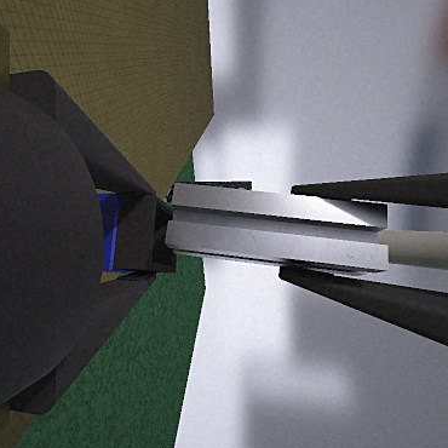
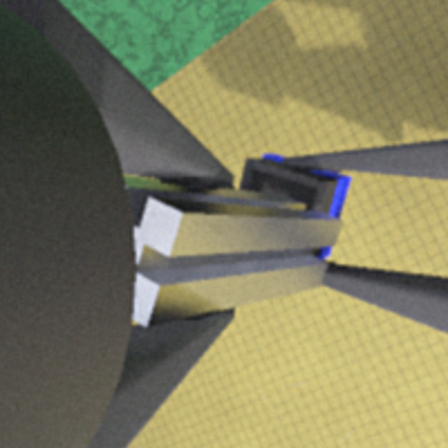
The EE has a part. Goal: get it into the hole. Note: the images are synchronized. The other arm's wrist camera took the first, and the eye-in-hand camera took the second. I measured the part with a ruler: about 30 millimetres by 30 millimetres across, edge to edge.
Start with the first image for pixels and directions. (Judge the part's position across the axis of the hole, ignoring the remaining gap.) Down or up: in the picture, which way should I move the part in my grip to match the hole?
down
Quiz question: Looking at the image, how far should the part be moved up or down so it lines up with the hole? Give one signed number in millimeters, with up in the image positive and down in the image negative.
-9.2 mm
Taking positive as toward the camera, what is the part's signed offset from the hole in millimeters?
+18.2 mm
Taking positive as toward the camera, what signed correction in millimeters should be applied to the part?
-18.2 mm
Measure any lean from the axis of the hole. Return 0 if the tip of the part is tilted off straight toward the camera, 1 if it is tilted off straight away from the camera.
0
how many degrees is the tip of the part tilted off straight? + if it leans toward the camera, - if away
+9°
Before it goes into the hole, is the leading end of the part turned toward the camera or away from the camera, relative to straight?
toward
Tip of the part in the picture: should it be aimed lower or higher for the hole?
lower
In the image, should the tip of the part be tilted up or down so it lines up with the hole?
down
